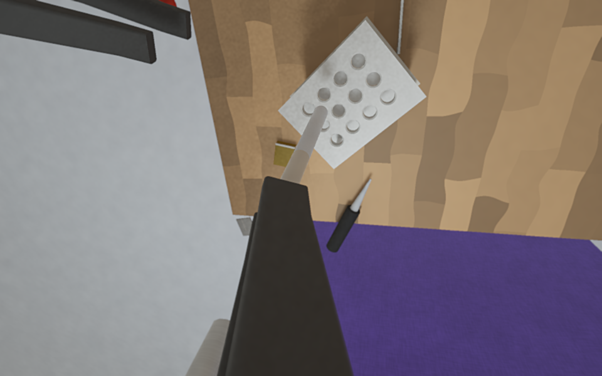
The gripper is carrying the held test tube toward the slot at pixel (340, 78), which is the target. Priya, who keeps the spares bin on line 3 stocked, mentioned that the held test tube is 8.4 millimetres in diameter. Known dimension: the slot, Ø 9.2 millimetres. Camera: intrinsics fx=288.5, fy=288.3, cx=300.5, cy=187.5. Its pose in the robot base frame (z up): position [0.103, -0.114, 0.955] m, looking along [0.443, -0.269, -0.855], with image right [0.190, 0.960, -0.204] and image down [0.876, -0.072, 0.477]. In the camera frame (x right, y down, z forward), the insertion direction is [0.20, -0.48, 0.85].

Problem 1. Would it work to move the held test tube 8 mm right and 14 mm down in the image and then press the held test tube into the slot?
Not yet. That move goes the wrong way. Tilt the held test tube's back end 3° right and 11° up in the image, pivoting on its leading end. Shift the held test tube 8 mm right and 14 mm up in the image. Then push it straight in.
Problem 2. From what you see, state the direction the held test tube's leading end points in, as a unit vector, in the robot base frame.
[-0.18, 0.09, -0.98]
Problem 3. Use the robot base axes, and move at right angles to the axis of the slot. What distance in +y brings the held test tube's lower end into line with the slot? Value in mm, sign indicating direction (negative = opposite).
10
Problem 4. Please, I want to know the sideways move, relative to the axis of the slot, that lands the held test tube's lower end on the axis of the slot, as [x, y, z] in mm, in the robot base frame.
[-12.5, 10.2, 0.0]
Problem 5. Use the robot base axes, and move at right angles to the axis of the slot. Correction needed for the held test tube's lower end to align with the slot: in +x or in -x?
-x
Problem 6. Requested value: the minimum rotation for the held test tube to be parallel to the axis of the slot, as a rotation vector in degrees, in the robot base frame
[-5, -11, 0]
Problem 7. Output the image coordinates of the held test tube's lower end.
(321, 111)
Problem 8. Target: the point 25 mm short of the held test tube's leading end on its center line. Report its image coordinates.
(312, 131)
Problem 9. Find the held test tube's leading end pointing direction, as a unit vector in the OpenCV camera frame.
[0.25, -0.63, 0.73]
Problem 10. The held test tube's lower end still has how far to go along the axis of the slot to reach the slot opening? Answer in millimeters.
Hard to tell from nearly end-on: roughly 23 to 45 mm. A side view would settle it.
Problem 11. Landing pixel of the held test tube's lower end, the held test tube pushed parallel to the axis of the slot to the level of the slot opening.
(328, 99)
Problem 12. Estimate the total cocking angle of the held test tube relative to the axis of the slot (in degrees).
12
